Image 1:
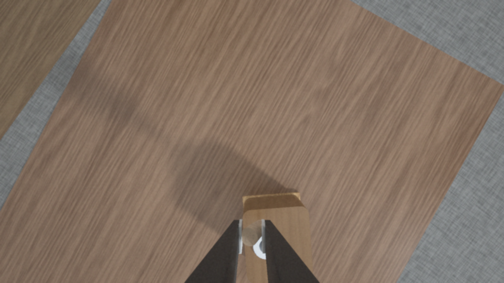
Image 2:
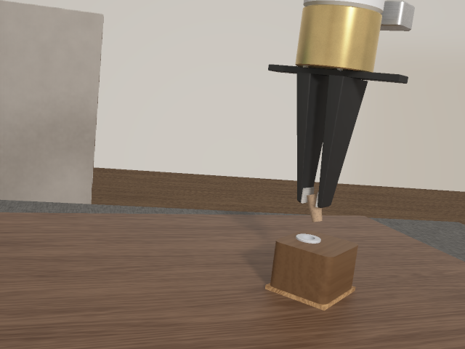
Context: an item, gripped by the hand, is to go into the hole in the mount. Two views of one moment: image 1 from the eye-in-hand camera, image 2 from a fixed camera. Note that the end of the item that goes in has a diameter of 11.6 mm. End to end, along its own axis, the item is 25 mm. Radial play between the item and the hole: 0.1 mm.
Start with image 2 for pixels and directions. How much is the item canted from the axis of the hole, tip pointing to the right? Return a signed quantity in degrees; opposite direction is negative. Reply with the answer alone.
16
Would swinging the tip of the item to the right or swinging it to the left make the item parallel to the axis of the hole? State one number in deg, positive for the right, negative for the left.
-16
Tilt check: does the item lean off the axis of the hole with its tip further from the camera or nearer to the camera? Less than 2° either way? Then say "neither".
Nearer
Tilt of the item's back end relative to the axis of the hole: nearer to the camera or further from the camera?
Further
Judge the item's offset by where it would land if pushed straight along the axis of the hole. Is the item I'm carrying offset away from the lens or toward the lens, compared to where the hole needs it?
It's offset away from the lens.
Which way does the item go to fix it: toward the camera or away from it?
Toward the camera, 20.5 mm.
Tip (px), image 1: (260, 225)
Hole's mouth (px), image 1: (266, 246)
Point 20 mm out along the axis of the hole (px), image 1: (268, 258)
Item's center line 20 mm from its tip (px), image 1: (251, 234)
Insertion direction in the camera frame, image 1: [0.00, -0.02, 1.00]
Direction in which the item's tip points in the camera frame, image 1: [0.35, 0.03, 0.94]
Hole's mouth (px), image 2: (308, 237)
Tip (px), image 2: (317, 221)
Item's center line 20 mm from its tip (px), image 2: (314, 199)
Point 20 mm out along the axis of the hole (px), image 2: (311, 215)
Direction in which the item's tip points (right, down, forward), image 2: [0.14, 0.99, -0.10]
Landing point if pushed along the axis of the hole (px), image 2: (315, 232)
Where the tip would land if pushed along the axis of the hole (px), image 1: (260, 220)
